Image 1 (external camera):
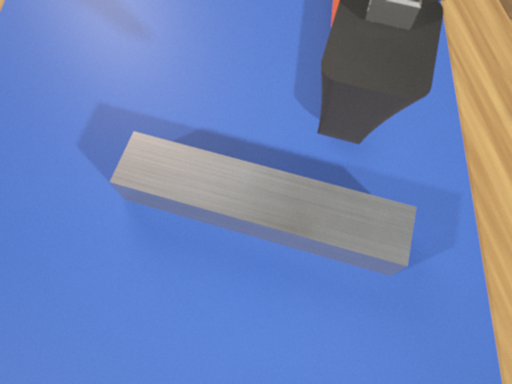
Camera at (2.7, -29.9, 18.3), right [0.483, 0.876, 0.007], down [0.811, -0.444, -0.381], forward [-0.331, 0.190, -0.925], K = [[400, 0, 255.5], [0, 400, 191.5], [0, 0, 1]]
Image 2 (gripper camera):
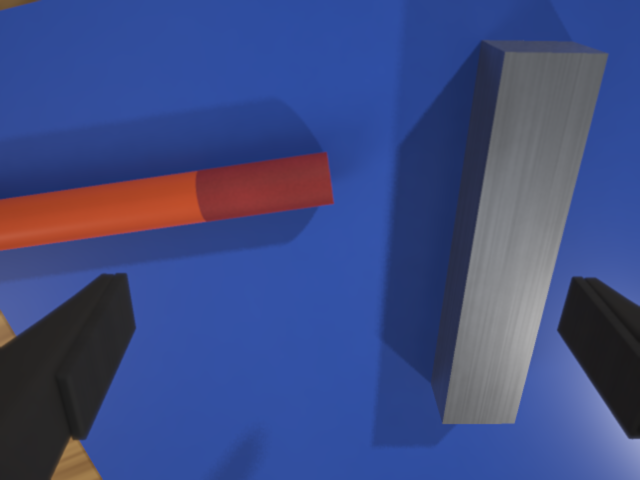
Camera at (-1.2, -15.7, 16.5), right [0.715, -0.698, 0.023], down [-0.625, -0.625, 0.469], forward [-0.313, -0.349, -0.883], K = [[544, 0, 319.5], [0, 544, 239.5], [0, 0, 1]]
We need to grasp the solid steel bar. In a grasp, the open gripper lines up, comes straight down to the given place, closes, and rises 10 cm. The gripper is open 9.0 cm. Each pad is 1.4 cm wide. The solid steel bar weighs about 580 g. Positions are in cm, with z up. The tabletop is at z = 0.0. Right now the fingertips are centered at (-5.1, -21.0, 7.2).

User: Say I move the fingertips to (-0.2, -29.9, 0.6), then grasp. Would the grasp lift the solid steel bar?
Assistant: No.

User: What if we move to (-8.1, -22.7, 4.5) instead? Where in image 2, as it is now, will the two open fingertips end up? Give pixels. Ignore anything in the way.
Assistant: (145, 348) and (466, 349)

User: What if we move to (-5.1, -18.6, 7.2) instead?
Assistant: (29, 227) and (496, 231)
